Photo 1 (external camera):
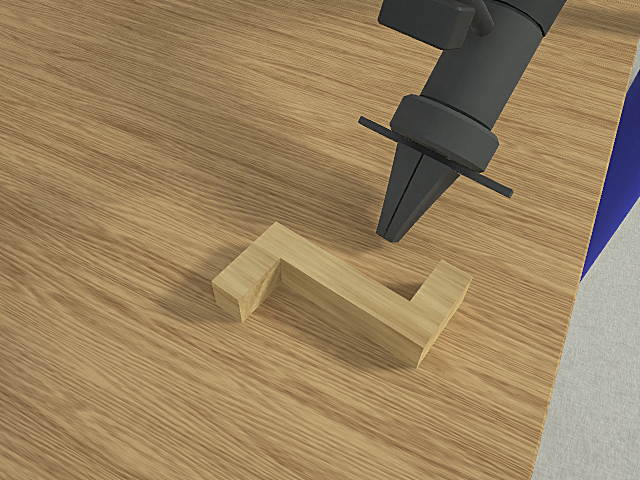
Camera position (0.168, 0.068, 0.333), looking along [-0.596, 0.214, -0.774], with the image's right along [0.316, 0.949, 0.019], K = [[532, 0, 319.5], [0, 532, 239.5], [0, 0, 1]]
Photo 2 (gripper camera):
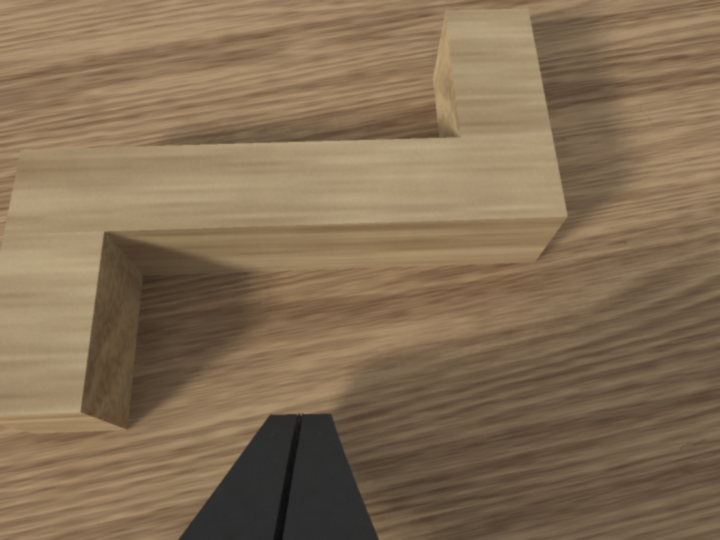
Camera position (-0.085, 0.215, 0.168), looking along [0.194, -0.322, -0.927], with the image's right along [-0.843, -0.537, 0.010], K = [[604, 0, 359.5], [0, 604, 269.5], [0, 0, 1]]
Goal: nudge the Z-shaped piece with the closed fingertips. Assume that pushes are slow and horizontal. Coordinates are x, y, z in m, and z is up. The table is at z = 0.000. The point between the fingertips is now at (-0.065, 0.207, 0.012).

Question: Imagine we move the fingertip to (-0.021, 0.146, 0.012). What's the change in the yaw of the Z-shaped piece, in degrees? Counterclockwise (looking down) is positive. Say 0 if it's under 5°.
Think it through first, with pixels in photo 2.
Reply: The push goes from (302, 439) to (295, 175).
In photo 2, it goes mostly up.
The center of mass is at (294, 209). Projected to the push's height, it's at (295, 214).
The push's line passes through the center of mass.
Pushing up, through the center of mass, slides it with almost no turn.
Answer: 0
